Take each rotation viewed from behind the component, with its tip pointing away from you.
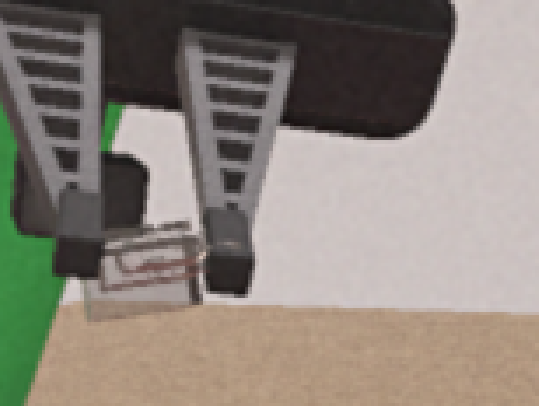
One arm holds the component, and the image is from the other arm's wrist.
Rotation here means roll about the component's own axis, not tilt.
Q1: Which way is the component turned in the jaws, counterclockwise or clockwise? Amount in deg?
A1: Clockwise, 14 degrees
